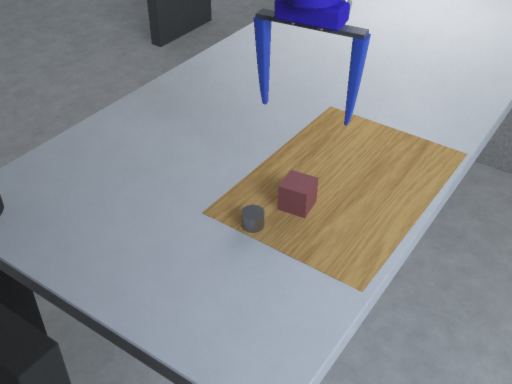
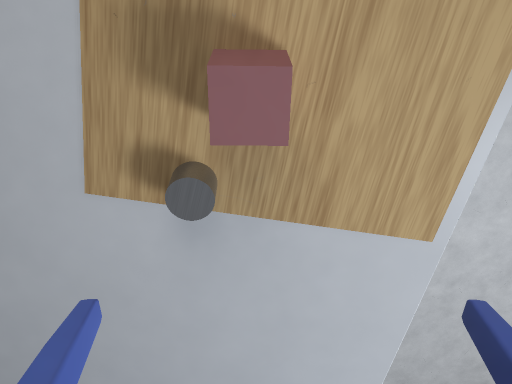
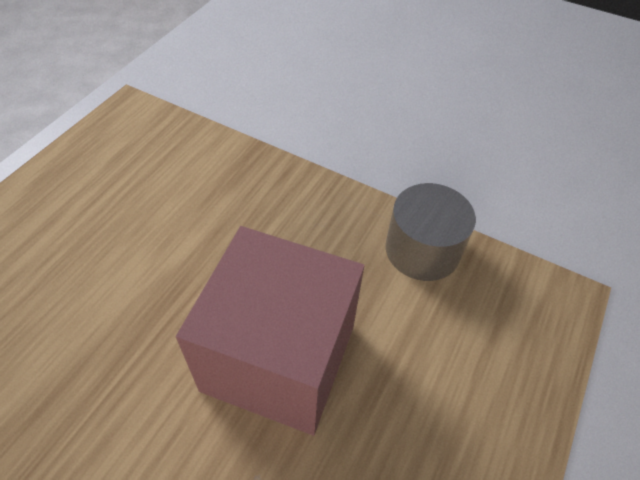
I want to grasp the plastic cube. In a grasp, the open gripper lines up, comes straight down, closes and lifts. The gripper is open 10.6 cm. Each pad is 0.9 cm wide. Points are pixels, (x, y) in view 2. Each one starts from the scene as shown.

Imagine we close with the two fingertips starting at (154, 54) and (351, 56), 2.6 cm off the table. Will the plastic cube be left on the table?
No.

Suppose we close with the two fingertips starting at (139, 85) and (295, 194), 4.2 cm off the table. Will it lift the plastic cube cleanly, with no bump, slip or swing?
No

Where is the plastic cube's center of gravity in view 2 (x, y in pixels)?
(249, 95)

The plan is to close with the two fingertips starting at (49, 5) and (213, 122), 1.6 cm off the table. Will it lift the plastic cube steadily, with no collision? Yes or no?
No

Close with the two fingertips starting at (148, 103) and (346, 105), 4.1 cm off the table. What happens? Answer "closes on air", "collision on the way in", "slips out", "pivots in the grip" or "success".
success

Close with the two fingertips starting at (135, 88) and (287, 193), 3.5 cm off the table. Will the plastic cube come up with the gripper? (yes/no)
no
